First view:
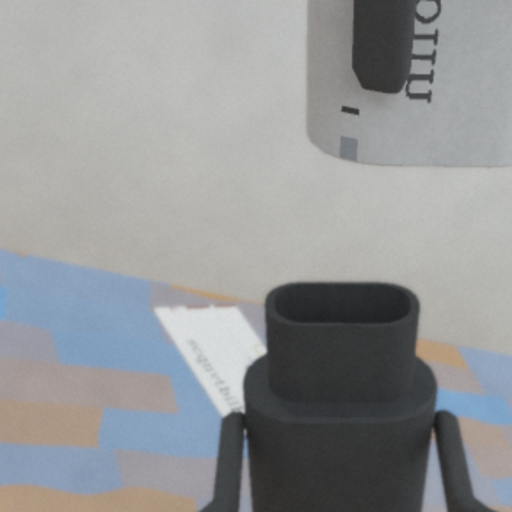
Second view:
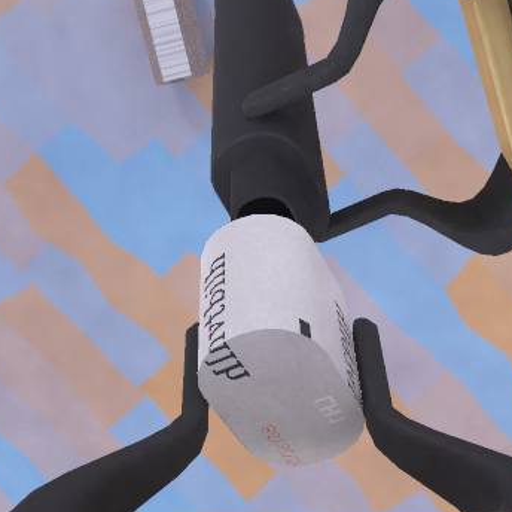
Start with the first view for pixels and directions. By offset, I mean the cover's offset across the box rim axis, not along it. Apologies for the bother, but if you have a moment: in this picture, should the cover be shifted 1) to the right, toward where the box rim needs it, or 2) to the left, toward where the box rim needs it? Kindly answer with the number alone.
2

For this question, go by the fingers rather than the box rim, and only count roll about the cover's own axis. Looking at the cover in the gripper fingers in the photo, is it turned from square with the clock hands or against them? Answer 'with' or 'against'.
against

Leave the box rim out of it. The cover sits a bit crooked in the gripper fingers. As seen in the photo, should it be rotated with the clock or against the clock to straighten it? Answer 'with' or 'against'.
with

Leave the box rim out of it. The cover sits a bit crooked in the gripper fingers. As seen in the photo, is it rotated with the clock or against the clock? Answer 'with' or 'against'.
against

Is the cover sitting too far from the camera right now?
No

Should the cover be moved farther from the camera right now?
Yes

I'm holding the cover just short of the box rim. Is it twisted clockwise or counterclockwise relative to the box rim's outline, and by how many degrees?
Counterclockwise, 2 degrees.
